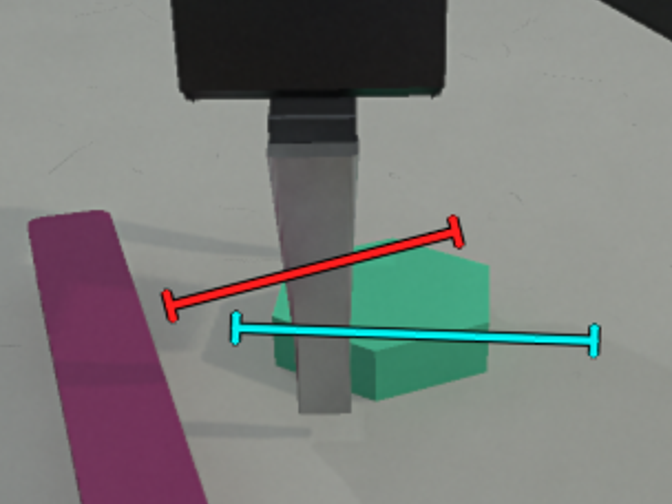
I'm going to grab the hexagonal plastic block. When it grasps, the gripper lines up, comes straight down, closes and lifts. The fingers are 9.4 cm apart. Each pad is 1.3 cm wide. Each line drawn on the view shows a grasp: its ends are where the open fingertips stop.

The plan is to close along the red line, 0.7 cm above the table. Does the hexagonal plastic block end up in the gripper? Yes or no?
No
